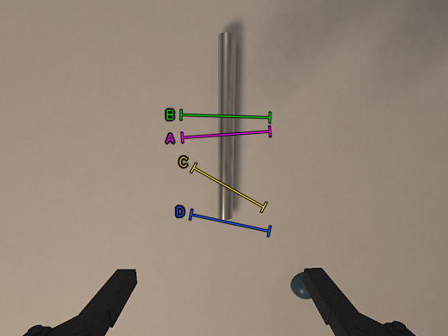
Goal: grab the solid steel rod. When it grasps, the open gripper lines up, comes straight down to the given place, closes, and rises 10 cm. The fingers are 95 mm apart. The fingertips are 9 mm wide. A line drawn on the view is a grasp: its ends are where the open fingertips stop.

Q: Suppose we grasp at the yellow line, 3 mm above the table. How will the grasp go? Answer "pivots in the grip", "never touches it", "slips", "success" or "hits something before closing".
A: pivots in the grip
